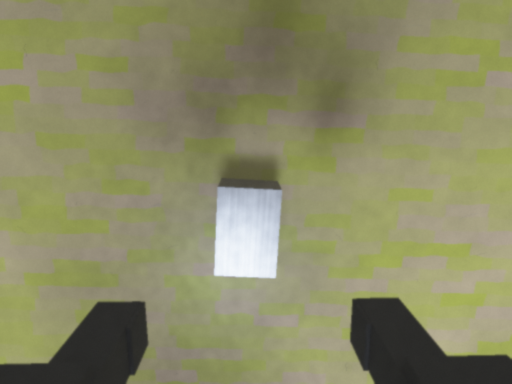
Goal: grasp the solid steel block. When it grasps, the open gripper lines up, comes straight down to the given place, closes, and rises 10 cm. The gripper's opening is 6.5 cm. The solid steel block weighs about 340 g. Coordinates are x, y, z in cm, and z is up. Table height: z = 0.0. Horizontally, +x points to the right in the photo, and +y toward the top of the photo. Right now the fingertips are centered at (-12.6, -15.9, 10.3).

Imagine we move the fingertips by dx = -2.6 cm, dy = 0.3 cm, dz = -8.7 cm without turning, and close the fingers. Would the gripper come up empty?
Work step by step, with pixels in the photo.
Open fingertips: (143, 229) and (259, 228)
Their height above the table: 1.6 cm
Way in: a finger hits the solid steel block at (261, 221).
Answer: Yes
